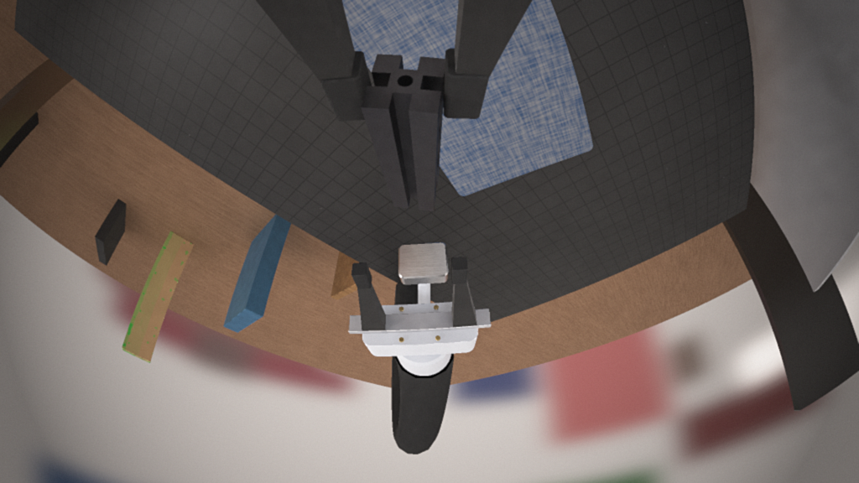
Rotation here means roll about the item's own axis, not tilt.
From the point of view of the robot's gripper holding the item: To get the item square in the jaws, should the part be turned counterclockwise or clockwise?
counterclockwise

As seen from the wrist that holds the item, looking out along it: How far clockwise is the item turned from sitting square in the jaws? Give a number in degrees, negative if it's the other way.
8
